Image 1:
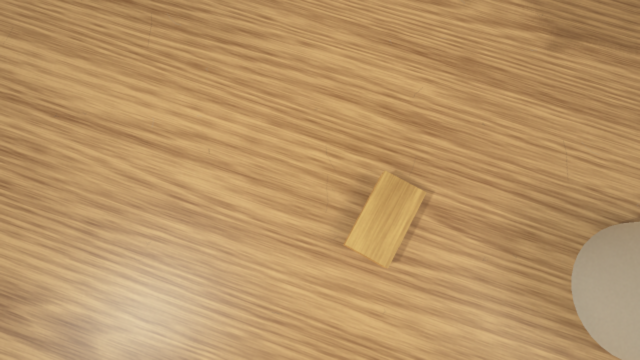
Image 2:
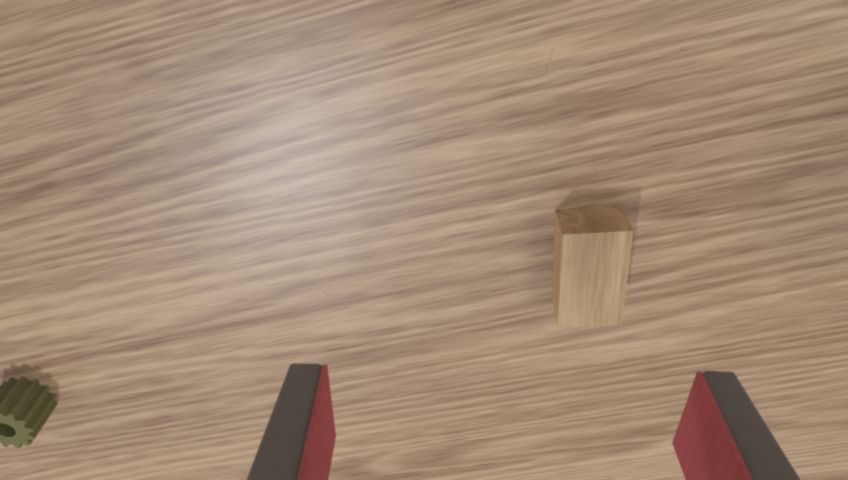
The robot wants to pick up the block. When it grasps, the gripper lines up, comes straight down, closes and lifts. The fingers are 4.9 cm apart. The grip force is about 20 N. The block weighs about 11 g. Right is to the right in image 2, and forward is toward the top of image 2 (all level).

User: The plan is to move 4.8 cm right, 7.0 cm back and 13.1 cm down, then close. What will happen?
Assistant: It's held firmly, and lifts cleanly.

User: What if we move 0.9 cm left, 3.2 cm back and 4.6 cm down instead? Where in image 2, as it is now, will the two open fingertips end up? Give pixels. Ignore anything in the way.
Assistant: (333, 340) and (545, 344)

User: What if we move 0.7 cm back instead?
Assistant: (336, 433) and (672, 440)
